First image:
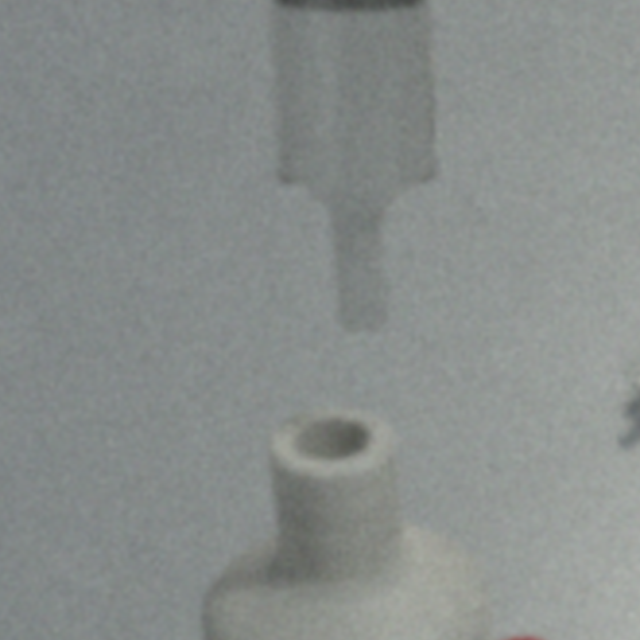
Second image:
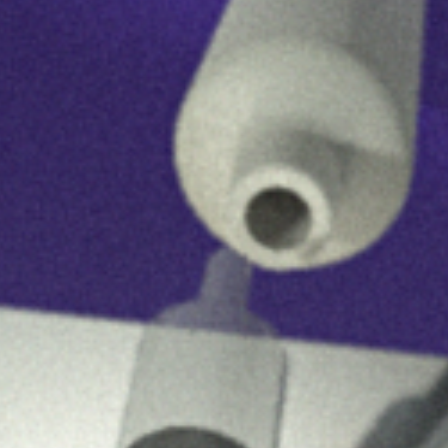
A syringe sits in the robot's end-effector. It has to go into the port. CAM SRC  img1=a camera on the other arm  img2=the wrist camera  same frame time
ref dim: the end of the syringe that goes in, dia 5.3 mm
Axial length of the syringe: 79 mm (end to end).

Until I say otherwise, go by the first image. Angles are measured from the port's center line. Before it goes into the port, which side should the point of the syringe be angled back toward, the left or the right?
It should be angled back toward the right.
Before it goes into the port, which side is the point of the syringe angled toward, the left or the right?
It's angled toward the left.
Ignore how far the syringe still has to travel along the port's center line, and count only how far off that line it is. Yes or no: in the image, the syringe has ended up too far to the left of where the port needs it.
No
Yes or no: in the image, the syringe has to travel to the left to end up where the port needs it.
Yes
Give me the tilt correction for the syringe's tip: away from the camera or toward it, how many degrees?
Away from the camera, 15°
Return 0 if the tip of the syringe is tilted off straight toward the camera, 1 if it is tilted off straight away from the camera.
0
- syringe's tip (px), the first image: (362, 326)
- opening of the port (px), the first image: (332, 439)
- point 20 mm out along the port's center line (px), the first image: (315, 253)
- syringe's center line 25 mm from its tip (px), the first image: (352, 54)
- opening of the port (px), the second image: (278, 219)
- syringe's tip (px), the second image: (230, 264)
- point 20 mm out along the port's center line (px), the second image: (258, 297)
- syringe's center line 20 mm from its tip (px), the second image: (206, 401)
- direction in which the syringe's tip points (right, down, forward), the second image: [0.02, -0.72, 0.70]
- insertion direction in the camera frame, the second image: [0.01, -0.50, 0.86]
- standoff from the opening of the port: 12.4 mm
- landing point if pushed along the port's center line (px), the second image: (244, 217)
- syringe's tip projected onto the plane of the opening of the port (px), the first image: (371, 439)
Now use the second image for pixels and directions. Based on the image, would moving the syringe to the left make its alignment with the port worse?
Yes
